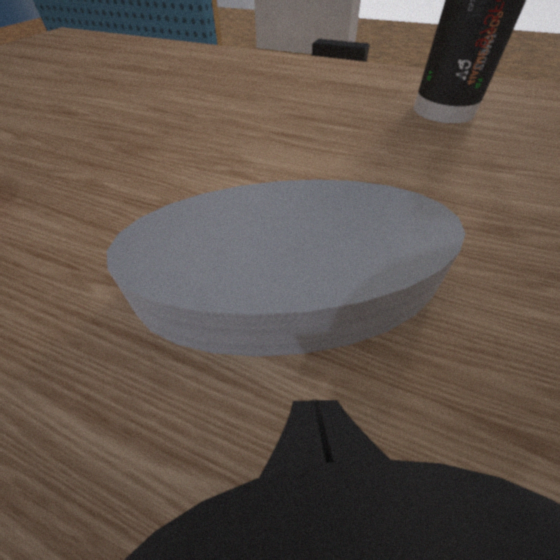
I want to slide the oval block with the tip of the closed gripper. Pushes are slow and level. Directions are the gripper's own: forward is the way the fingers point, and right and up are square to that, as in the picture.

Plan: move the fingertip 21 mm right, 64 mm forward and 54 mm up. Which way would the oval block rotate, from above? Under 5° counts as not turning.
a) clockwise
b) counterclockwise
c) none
b
